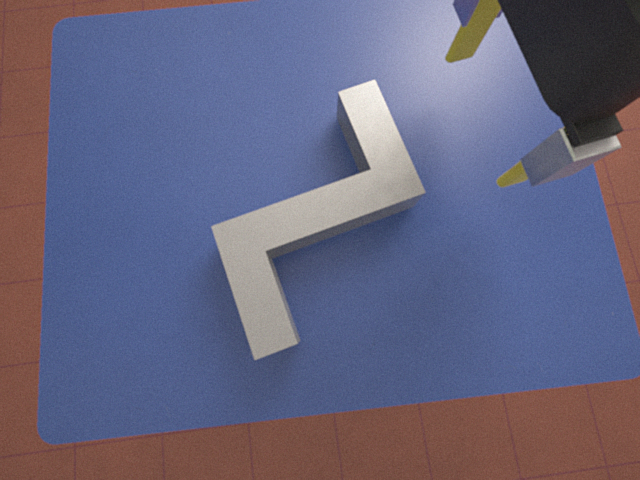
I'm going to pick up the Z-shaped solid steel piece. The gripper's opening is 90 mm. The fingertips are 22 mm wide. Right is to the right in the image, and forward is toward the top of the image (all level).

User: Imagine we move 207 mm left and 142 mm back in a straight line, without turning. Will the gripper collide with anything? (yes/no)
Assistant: no
